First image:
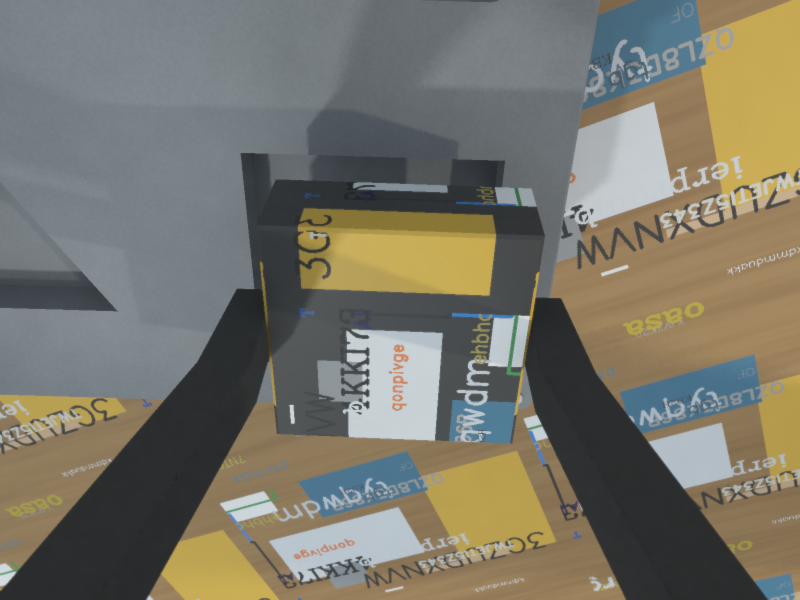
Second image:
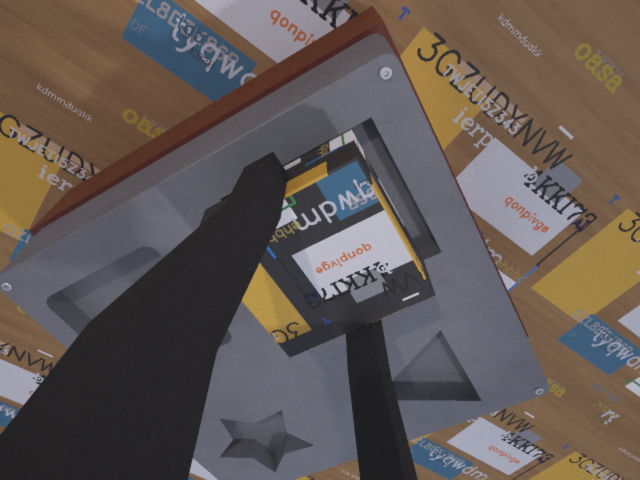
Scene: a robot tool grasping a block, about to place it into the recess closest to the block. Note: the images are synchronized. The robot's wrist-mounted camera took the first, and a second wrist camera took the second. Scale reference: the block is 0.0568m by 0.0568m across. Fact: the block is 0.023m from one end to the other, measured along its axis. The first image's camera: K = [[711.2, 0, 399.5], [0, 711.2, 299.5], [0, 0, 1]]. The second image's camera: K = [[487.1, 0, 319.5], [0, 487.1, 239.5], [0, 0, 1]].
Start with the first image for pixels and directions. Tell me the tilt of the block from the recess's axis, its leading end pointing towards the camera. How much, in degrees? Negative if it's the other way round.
1
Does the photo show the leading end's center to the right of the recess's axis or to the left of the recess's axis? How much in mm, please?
7.4 mm right
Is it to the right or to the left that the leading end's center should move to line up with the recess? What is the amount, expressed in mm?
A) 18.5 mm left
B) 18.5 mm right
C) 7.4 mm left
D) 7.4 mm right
C
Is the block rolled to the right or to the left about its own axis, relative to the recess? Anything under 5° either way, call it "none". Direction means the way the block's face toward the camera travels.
none
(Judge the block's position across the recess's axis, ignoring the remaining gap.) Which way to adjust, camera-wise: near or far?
Far.
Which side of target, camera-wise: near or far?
Near.
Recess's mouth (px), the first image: x=372, y=270
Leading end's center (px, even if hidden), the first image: x=400, y=289
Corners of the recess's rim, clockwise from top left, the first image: x=240, y=152, x=505, y=160, x=481, y=368, x=261, y=361
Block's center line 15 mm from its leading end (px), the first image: x=398, y=325
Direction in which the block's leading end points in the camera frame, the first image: [0.03, -0.56, 0.83]
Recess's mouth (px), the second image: x=334, y=226
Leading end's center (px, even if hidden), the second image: x=318, y=233
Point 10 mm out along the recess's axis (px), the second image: x=335, y=240
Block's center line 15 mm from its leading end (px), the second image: x=318, y=257
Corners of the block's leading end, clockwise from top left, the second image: x=208, y=209, x=350, y=131, x=420, y=256, x=292, y=314
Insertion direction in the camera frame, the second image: [0.00, -0.53, 0.85]
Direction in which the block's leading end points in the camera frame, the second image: [-0.02, -0.53, 0.85]
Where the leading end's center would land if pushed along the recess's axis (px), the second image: x=318, y=215
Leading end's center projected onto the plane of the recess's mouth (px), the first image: x=400, y=261
